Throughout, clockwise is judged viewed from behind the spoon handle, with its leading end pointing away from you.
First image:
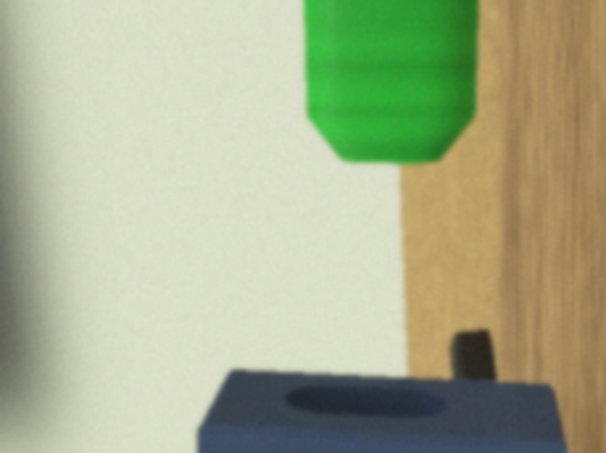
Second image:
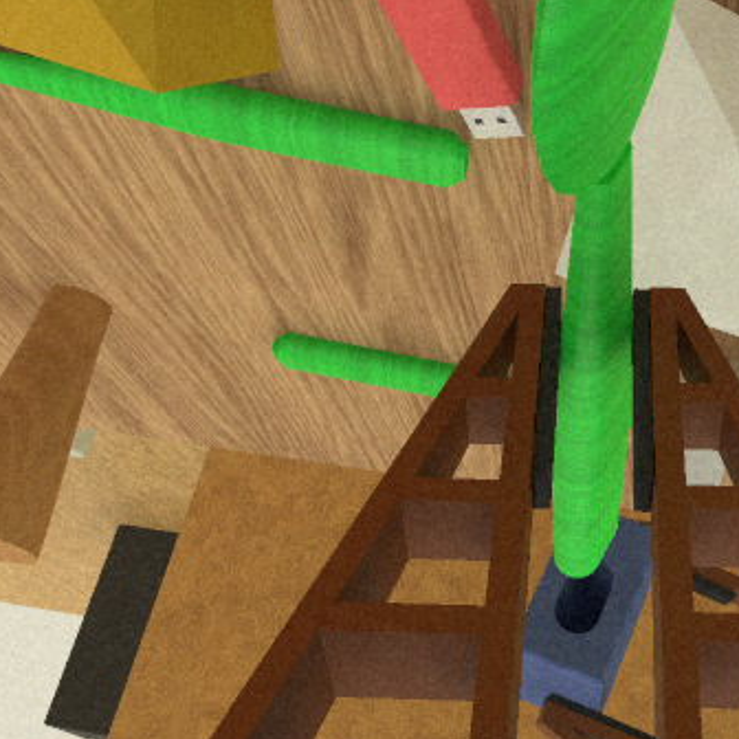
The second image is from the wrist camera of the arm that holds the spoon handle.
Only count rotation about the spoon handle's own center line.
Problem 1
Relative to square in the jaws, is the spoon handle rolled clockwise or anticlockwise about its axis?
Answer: Clockwise
